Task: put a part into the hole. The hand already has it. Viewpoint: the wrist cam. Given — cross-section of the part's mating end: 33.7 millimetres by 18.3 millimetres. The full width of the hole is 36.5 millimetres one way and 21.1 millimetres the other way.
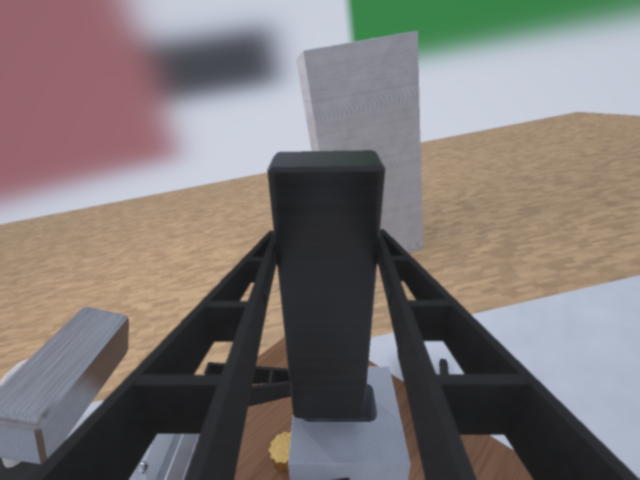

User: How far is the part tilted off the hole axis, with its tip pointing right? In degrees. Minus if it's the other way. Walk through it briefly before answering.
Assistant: Tip at (328, 401)
50 mm back along its center line: (327, 327)
If it were straight, that would be at (327, 322)
The difference has a component of 0.5 px right
At about 2.41 px/mm, that's 0.5 / 2.41 = 0.2 mm
Its rear end leans asin(0.2 / 50) = 0° that way
So: 0

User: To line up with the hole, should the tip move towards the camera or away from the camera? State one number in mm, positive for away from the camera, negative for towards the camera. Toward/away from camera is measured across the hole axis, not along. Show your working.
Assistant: Tip at (328, 401), hole at (338, 401)
Gap along the axis ≈ 1.8 mm
Pushed straight in, it lands at (328, 403)
Its miss has a component of 2.4 px towards the camera
Scale that way ≈ 1.83 px/mm
Offset = 2.4 / 1.83 = 1.3 mm
So: 1.3

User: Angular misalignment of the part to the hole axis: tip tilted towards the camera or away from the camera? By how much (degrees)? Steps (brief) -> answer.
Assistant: If it were straight, the part would be seen about 36° from end-on
It's seen about 33° from end-on
Its rear end leans 36 - 33 = 3° towards the camera, so its tip points away from the camera
So: Away, 3°
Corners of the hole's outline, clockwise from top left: (302, 383), (372, 383), (378, 421), (300, 421)
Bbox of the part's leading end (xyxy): [295, 386, 362, 417]
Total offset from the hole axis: 5.1 mm
